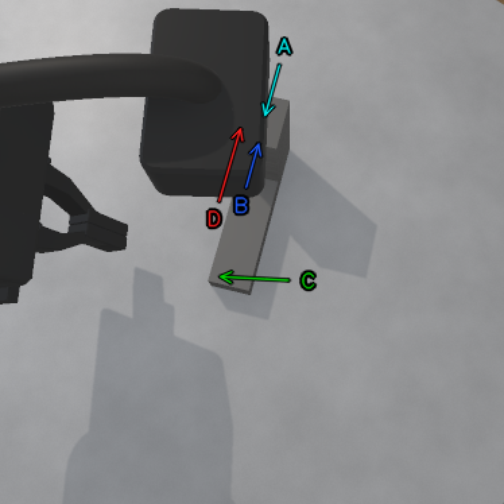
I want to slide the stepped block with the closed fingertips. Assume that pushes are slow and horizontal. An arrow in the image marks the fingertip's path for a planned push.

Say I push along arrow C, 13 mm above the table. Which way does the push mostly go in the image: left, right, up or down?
left

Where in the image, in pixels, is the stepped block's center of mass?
(256, 177)

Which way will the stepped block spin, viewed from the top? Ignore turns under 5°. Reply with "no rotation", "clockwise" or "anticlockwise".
clockwise
